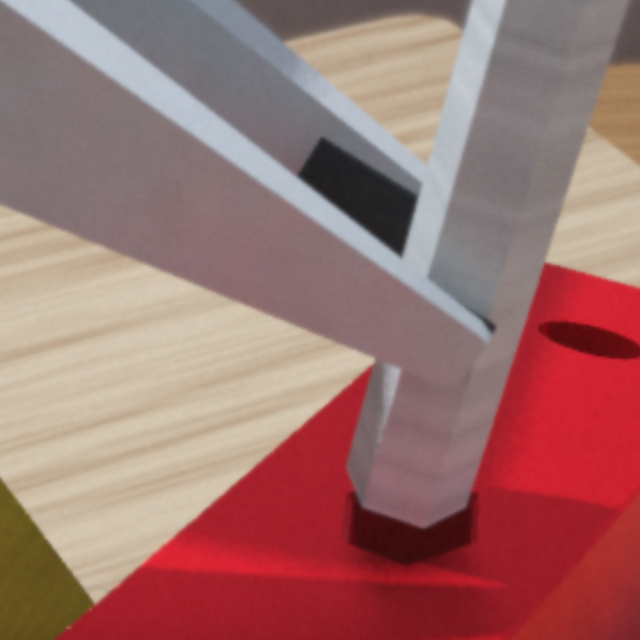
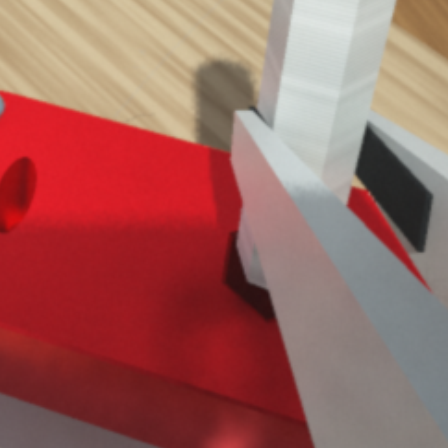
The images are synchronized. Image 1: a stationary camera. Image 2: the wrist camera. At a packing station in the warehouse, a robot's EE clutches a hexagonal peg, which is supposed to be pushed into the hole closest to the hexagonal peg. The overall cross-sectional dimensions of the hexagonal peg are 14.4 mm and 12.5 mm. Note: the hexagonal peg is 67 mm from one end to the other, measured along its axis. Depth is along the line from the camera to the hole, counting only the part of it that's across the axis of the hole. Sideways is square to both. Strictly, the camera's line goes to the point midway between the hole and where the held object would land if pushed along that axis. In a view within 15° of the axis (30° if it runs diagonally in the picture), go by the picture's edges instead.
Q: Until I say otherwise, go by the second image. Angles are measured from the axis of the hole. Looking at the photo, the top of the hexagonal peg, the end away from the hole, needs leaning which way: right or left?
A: right

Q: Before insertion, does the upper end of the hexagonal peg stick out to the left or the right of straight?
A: left

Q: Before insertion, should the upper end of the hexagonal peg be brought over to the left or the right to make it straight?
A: right

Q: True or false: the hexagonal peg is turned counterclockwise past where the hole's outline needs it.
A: True

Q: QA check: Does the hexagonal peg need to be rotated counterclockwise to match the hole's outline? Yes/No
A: No

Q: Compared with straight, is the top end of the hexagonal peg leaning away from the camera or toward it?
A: Away

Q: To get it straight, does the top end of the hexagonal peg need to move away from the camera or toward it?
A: Toward

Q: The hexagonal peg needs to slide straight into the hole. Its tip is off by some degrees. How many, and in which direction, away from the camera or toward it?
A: 10 degrees, toward the camera.
